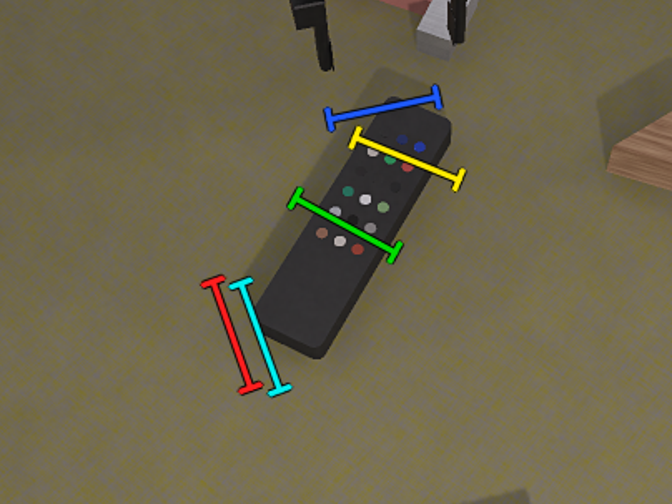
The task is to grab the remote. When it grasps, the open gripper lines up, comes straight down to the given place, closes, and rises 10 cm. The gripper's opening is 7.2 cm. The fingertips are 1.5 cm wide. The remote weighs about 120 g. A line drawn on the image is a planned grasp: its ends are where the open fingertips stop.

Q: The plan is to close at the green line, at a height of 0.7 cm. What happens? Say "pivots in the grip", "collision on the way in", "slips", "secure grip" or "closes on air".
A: secure grip
